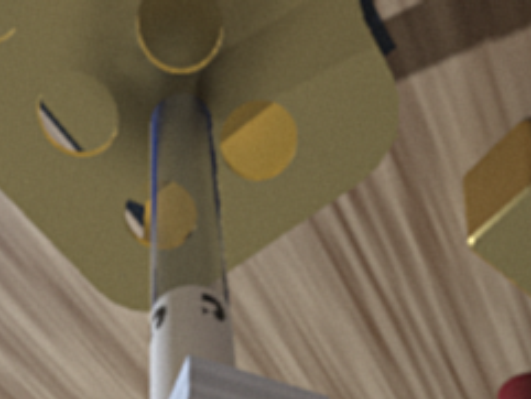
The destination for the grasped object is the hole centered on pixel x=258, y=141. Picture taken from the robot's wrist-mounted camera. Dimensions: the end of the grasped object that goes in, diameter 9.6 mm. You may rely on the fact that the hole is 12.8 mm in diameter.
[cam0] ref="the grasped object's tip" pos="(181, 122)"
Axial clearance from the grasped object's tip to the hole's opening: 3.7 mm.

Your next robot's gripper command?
Swing the grasped object's back end 5° toward the viewer, pivoting on its tip. Shift the grasped object 12.2 mm to the right and 5.1 mm away from the viewer. Then push it straight in.
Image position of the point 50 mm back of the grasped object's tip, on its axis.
(191, 327)
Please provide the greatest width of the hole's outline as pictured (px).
82 px
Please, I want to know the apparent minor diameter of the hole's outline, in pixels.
76 px
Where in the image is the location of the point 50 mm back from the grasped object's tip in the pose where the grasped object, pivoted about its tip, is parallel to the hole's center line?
(174, 295)
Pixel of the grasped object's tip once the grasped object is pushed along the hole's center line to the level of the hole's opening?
(182, 113)
